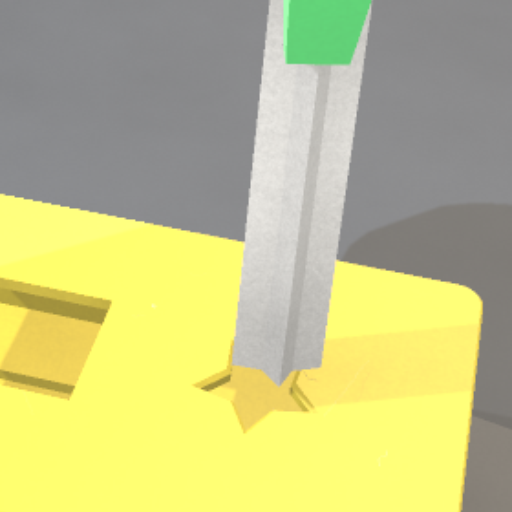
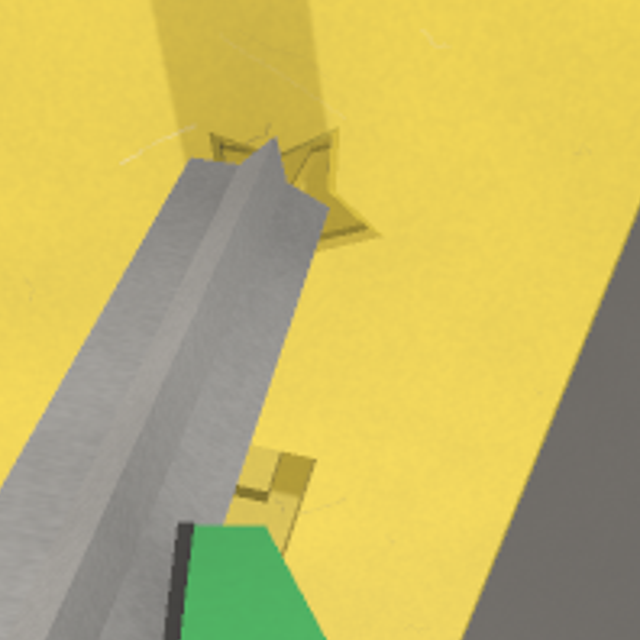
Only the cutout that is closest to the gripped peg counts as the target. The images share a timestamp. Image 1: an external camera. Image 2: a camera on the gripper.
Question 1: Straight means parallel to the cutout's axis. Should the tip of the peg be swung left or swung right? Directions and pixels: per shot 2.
It should be swung left.

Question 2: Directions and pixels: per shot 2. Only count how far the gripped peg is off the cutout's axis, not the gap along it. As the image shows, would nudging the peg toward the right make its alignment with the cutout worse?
No

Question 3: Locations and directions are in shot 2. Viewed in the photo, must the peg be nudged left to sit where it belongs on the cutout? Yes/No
No

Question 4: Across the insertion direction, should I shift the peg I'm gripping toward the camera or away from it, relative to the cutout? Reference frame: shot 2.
I should shift it away from the camera.

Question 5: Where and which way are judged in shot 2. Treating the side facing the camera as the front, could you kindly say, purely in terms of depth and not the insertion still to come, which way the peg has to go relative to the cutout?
Toward the back

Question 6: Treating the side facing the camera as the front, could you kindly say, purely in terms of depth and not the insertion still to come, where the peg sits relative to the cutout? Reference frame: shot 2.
In front of it

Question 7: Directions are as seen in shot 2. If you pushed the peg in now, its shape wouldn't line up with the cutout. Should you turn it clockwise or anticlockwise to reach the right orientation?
Turn it clockwise.

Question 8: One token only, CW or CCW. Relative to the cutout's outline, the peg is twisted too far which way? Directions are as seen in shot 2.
CCW

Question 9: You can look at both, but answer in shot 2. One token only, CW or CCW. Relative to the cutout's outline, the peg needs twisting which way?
CW
